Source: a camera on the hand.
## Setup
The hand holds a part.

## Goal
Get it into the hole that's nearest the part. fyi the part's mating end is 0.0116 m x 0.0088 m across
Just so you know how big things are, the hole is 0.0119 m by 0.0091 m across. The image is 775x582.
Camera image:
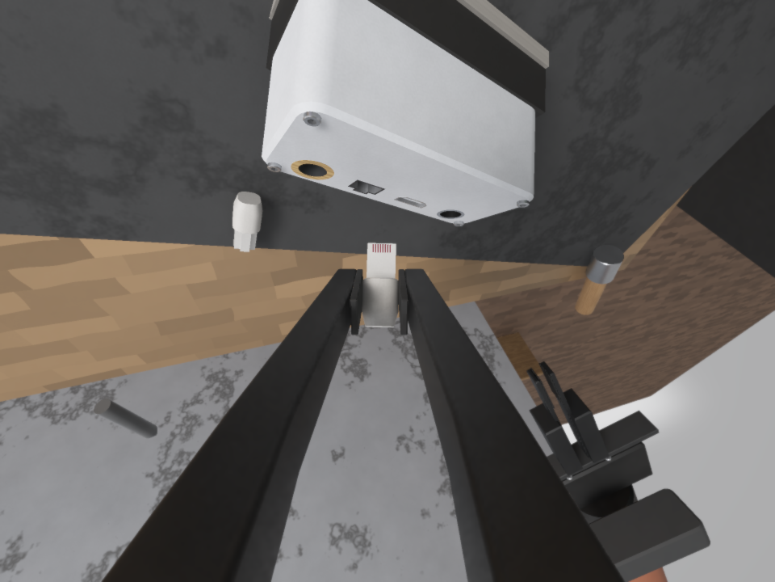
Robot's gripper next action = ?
Swing the part's rear end 2.2 degrees left and 2.3 degrees farther from the camera, pivoting on its leading end. Roll it 33.3 degrees clockwise, as seen from its rear end. Move the part 8.2 mm left and 0.8 mm closer to the camera. Then guide it straight in.

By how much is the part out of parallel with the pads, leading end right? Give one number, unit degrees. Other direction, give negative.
1.4

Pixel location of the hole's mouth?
[366, 187]

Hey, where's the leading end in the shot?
[382, 245]

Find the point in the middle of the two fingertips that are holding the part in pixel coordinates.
[380, 284]

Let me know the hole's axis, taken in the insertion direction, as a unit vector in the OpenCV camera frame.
[0.07, -0.99, 0.12]

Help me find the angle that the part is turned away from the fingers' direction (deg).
58.2

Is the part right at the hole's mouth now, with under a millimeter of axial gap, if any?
no

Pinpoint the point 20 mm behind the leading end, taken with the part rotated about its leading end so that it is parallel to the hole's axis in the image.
[378, 292]

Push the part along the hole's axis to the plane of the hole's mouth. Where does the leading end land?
[385, 190]
